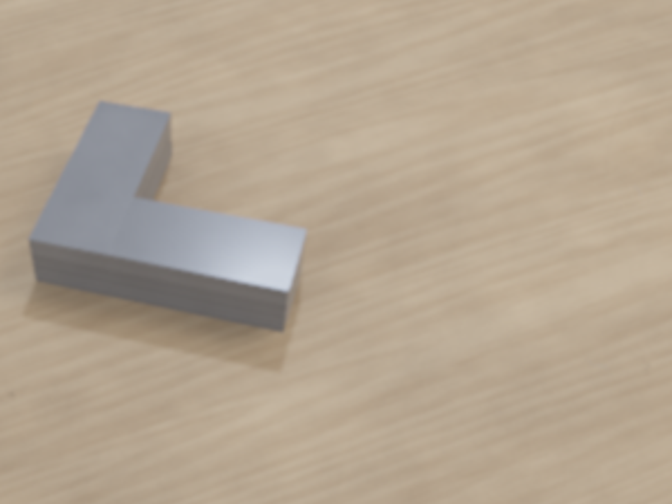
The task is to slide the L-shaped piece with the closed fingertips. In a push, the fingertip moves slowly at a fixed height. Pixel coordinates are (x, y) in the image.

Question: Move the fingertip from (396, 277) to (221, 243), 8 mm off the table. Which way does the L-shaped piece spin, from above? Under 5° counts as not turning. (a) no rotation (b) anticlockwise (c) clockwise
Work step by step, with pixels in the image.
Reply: In the image, it goes mostly left.
The center of mass is at (149, 224). Projected to the push's height, it's at (149, 229).
The push's line passes through the center of mass.
Pushing left, through the center of mass, slides it with almost no turn.
Answer: a
